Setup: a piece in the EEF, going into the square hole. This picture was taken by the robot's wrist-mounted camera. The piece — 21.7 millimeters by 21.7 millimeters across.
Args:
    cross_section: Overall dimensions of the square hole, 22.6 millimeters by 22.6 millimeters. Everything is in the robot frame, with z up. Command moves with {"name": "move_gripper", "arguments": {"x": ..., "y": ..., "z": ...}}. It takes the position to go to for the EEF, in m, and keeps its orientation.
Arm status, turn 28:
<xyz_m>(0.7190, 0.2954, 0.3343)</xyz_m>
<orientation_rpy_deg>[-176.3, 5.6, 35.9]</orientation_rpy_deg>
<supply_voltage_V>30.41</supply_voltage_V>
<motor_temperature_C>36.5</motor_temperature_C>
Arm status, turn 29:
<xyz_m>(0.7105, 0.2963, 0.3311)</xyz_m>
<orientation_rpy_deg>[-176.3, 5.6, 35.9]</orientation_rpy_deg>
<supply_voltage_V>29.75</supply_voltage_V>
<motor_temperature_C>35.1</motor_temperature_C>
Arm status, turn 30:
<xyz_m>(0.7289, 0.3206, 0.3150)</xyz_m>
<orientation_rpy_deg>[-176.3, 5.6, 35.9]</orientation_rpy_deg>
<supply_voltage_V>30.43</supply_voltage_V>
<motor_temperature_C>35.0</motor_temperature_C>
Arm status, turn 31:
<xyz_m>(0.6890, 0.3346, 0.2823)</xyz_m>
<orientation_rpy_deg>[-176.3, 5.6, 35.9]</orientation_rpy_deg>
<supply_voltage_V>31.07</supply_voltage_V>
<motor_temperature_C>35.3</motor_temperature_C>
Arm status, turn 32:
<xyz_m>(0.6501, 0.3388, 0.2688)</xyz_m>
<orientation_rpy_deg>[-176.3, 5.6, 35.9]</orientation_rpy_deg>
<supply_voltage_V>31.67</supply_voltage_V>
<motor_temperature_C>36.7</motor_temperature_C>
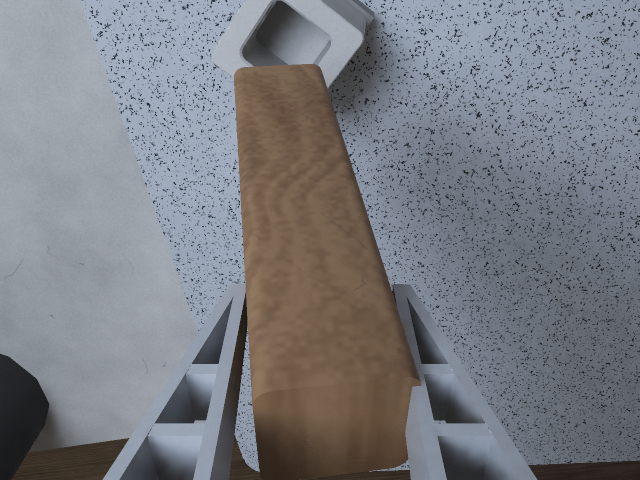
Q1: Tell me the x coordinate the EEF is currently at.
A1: 0.6501 m
